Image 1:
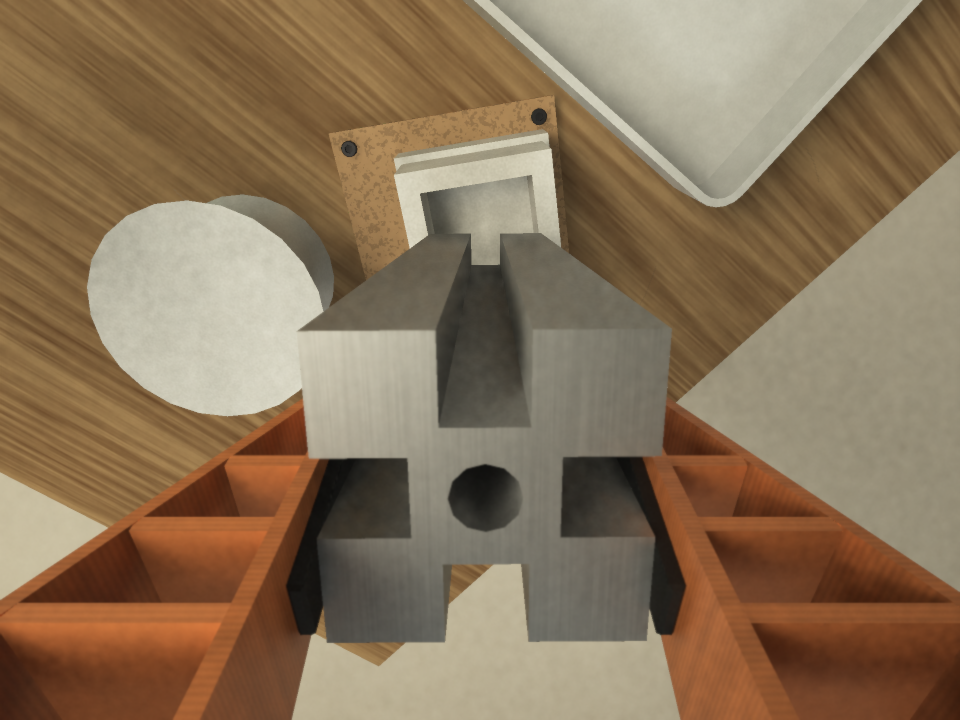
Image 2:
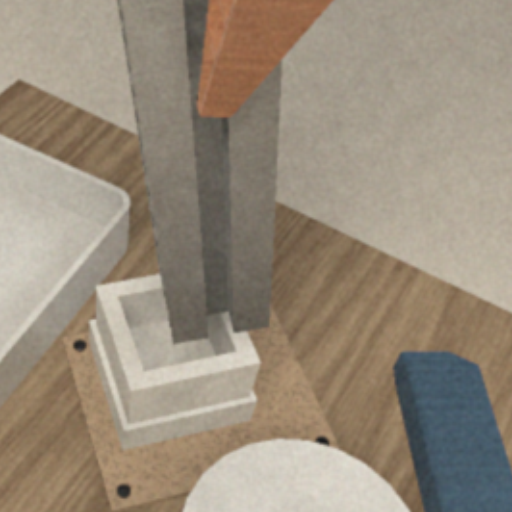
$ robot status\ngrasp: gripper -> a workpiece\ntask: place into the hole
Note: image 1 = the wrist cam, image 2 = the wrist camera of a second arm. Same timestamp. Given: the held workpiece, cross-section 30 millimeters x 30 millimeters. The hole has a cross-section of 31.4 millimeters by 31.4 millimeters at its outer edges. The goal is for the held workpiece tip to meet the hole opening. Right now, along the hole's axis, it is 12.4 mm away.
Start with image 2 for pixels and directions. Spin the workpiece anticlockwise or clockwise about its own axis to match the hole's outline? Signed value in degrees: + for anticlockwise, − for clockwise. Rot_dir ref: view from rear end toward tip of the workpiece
9

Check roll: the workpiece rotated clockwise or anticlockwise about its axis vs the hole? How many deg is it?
9° clockwise

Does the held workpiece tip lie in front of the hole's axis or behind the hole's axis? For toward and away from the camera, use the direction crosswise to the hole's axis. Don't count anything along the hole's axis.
Behind

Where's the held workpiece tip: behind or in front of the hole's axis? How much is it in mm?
3.2 mm behind

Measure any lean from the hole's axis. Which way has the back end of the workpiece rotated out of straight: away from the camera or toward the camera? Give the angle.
Toward the camera, 5°

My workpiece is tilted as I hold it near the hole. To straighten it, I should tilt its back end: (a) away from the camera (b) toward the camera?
a

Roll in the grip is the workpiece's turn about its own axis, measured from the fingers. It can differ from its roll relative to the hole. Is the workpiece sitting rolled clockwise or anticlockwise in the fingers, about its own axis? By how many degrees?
0°

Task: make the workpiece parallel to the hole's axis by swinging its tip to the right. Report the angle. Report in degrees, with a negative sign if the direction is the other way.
-9
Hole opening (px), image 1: (484, 239)
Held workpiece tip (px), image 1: (485, 288)
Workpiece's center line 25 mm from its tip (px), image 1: (485, 305)
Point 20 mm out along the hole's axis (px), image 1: (486, 259)
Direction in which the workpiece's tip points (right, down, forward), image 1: [0.00, -0.27, 0.96]
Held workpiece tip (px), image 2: (212, 297)
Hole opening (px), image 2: (176, 323)
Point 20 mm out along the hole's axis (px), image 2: (181, 284)
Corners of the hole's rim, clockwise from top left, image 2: (117, 296), (205, 279), (236, 351), (143, 371)
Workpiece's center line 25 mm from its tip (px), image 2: (209, 246)
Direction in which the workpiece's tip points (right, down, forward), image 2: [0.13, 0.50, 0.86]
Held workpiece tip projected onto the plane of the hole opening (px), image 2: (207, 320)
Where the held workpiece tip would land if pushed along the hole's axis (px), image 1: (484, 275)
